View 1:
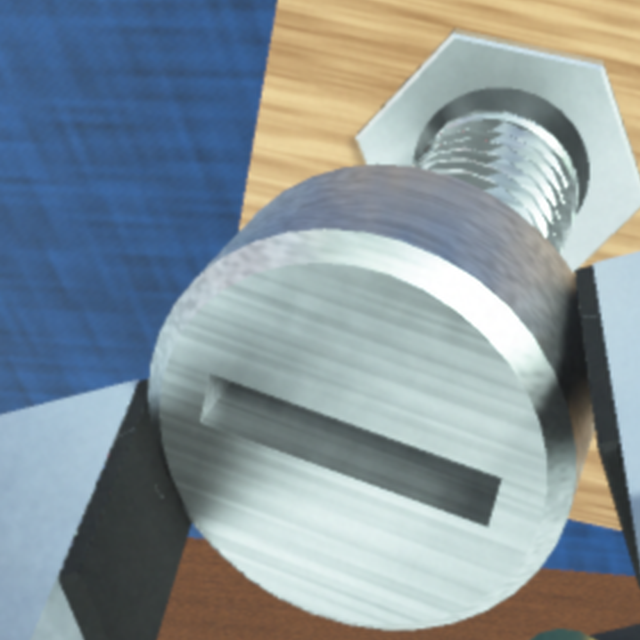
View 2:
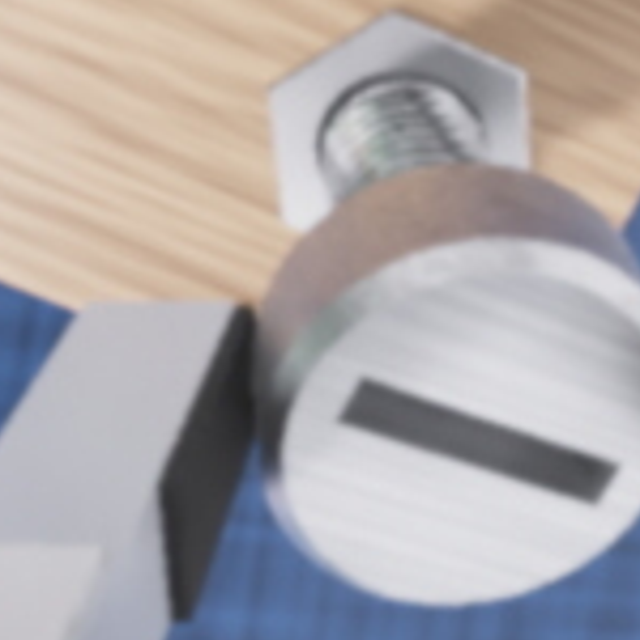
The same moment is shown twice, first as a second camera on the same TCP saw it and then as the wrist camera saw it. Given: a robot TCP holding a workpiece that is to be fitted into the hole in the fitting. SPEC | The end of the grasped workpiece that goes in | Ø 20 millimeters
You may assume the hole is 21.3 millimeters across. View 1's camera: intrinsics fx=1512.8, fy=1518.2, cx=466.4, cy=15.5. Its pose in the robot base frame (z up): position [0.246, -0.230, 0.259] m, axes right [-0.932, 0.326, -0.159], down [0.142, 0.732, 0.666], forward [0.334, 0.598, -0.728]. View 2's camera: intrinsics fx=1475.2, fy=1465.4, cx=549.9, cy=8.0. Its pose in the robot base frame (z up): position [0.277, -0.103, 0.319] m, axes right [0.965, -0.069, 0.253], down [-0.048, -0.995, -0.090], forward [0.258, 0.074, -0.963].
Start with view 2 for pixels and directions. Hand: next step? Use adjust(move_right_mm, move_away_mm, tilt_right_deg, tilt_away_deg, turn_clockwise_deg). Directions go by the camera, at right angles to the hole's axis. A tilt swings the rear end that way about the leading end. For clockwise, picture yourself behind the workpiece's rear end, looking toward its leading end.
adjust(-0.1, 0.8, -9, -2, 0)

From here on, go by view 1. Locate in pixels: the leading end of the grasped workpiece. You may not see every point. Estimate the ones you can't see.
(499, 186)

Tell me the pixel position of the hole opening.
(500, 171)

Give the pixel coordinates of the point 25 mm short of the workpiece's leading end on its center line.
(446, 279)

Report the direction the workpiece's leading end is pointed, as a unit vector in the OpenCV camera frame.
[0.24, -0.28, 0.93]

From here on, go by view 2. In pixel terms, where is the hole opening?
(401, 150)

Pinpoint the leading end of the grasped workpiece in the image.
(402, 152)

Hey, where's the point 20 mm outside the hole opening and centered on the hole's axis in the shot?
(395, 222)

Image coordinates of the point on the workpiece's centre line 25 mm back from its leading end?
(431, 256)

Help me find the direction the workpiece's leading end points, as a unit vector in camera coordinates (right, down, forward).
[-0.21, -0.35, 0.91]

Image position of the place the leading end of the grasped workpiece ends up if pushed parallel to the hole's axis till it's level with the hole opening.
(402, 144)

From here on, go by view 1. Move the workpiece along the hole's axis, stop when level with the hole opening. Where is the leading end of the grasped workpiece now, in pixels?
(501, 177)

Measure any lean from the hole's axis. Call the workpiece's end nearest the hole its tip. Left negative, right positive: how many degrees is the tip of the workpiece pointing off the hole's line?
9°
